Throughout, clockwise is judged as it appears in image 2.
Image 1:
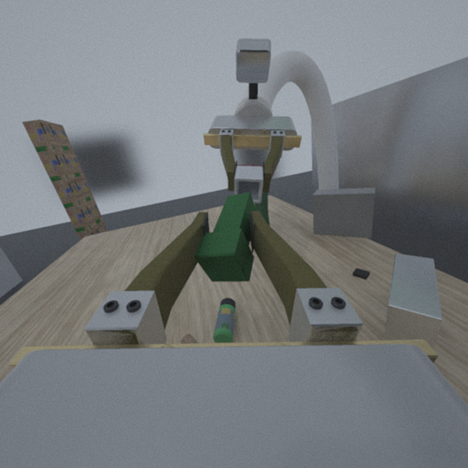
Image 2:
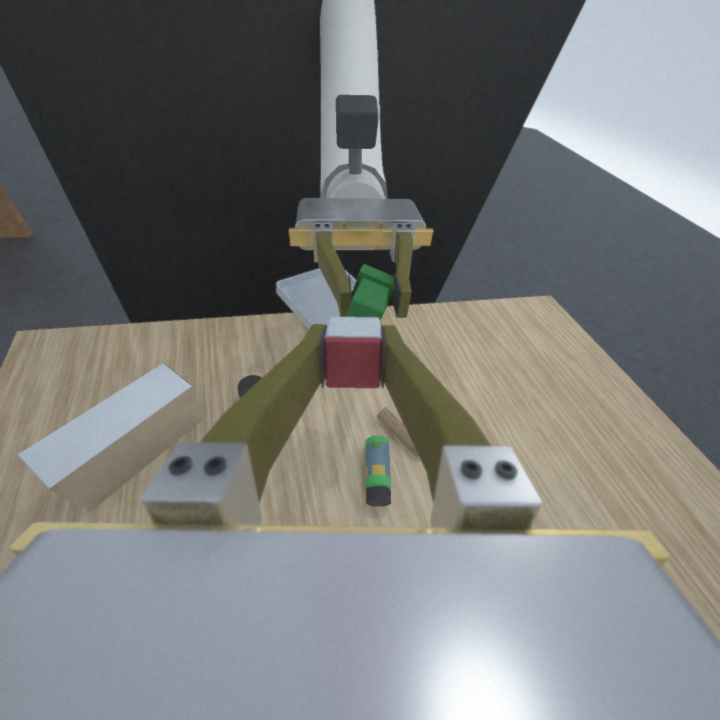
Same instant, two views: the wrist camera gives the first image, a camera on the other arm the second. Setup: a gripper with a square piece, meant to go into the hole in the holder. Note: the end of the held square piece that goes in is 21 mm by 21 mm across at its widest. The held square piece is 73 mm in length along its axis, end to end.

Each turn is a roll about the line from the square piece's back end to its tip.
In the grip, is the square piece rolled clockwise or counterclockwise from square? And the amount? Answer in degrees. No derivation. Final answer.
20.0° clockwise
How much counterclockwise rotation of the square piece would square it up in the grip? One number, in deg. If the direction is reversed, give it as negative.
20.0
